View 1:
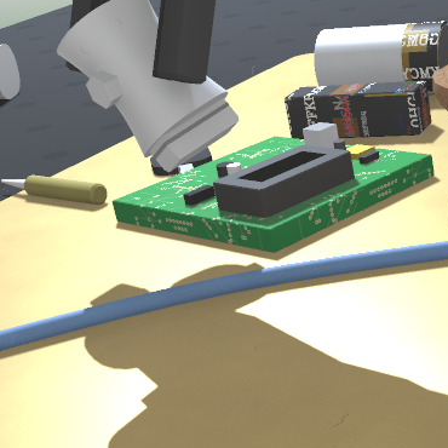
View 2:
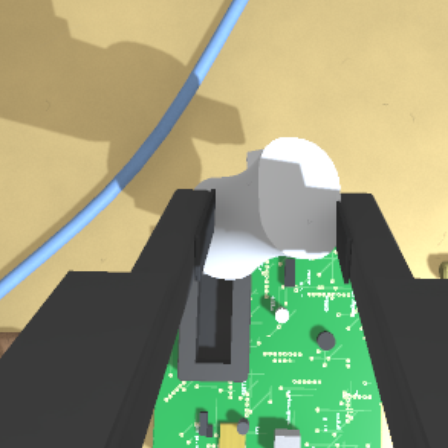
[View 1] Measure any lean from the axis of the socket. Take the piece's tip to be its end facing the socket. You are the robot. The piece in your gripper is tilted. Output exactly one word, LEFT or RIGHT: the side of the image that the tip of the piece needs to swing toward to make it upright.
LEFT
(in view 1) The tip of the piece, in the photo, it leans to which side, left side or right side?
right
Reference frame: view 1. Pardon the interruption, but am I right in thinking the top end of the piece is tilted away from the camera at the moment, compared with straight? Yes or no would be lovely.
Yes
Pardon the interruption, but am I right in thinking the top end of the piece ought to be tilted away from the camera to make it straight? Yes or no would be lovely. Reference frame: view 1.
No
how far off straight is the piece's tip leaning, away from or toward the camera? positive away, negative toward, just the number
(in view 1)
-21°
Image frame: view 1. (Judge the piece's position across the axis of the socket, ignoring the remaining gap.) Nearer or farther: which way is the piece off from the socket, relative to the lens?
Nearer
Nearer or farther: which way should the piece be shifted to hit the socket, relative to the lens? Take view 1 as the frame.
Farther
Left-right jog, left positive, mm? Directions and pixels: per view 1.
-24.5 mm
